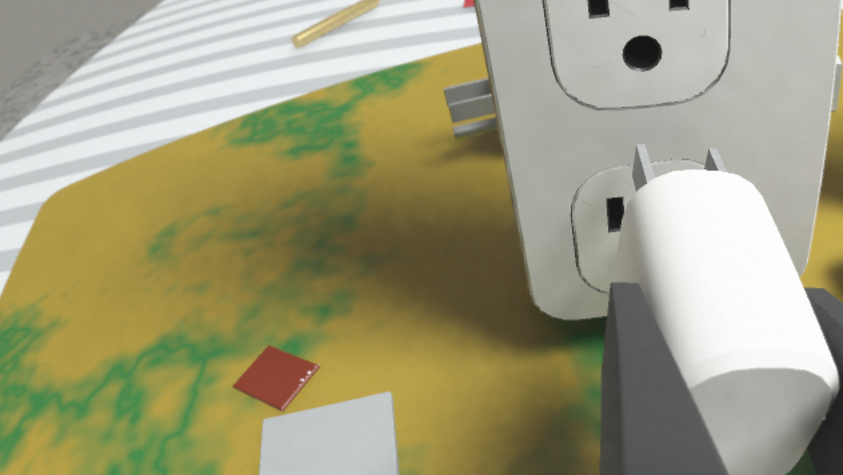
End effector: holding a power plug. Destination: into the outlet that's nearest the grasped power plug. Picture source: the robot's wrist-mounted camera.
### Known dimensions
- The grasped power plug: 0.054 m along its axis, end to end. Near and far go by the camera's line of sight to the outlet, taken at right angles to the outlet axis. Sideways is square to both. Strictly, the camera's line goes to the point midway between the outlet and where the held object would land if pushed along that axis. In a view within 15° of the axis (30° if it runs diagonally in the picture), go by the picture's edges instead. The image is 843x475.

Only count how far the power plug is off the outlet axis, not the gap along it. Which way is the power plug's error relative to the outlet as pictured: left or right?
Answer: Right
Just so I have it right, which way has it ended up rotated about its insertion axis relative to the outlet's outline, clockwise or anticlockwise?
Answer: Clockwise
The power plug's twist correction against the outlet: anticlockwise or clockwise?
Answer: The twist correction is anticlockwise.
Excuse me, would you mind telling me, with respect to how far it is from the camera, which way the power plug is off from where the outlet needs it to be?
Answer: Too near the camera
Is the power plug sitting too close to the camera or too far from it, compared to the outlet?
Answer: Too close
